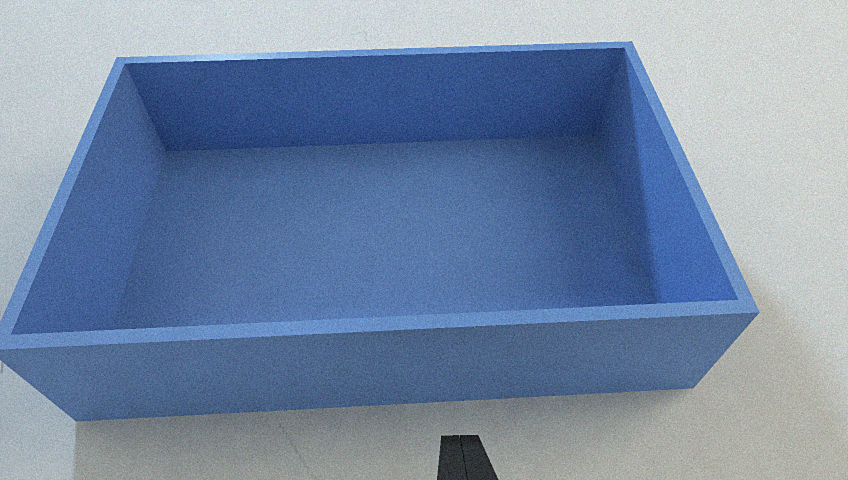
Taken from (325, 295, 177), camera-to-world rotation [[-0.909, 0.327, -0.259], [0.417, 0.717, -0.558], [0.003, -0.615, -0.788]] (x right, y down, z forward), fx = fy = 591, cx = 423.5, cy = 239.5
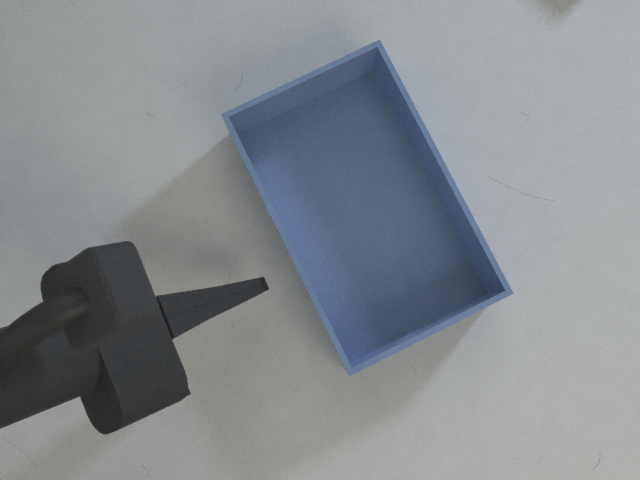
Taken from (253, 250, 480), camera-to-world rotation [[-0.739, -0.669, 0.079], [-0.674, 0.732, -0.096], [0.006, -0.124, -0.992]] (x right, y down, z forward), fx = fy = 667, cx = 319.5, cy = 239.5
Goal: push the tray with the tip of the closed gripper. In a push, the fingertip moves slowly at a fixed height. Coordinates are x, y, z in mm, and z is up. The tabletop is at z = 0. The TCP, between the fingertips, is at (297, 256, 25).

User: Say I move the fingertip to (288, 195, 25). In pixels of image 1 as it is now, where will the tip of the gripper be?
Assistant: (398, 268)

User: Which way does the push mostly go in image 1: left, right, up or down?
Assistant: up

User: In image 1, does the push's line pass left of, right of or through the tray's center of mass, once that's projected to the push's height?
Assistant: Through it

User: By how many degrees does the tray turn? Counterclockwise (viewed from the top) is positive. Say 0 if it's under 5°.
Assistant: 0

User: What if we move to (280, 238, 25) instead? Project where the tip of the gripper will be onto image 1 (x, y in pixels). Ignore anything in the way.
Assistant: (486, 374)

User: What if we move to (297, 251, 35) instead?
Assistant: (451, 428)
